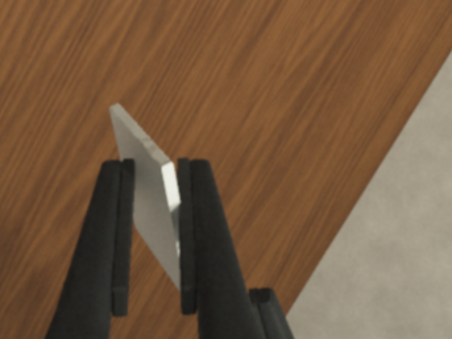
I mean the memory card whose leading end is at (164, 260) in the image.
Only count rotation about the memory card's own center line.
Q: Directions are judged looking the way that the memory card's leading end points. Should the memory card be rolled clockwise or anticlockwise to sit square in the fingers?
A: clockwise

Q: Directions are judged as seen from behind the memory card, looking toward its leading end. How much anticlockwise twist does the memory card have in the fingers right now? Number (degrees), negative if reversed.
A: 27
